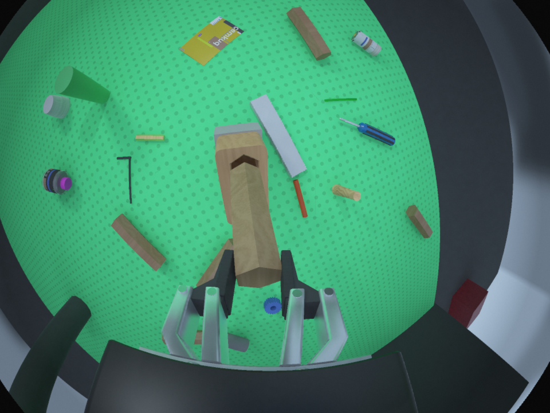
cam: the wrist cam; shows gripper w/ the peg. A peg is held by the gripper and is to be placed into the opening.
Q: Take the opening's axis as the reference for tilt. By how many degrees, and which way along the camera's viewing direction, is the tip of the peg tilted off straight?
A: 6° toward the camera
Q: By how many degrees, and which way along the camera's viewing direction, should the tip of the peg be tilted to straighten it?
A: 6° away from the camera
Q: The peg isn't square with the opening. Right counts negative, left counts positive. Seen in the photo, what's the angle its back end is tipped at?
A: 2°
